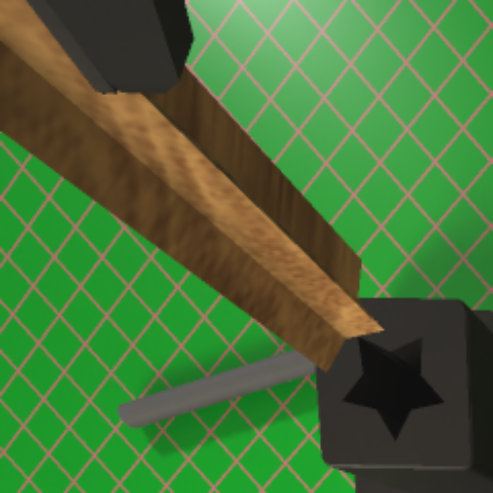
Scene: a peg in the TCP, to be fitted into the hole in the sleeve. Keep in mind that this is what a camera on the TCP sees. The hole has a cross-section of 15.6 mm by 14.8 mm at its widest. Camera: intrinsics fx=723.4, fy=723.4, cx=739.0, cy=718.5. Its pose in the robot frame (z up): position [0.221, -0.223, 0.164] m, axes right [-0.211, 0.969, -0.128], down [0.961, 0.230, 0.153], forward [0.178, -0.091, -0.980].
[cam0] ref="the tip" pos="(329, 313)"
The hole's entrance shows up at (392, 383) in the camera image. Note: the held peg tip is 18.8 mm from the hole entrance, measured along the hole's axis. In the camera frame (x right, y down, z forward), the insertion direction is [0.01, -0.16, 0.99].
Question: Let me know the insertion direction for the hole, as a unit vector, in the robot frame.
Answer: [0.02, -0.11, -0.99]
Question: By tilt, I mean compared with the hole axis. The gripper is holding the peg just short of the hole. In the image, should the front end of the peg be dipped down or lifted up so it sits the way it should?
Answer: up
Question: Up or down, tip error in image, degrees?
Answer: Down 6°
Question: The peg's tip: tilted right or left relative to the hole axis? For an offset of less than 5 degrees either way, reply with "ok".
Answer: ok
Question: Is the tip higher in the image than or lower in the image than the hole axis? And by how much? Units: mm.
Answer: 3 mm higher
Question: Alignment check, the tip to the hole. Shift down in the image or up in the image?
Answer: Down
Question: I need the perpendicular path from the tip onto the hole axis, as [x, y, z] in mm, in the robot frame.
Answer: [3.2, -0.9, 0.2]
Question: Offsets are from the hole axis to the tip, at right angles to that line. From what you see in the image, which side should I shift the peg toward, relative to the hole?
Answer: The left
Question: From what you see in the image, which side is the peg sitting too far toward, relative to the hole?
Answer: The right
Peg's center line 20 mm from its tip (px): (207, 204)
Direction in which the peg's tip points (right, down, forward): [0.02, -0.04, 1.00]
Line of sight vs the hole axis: 29 degrees
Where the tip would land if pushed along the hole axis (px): (401, 363)
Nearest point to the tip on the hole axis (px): (318, 338)
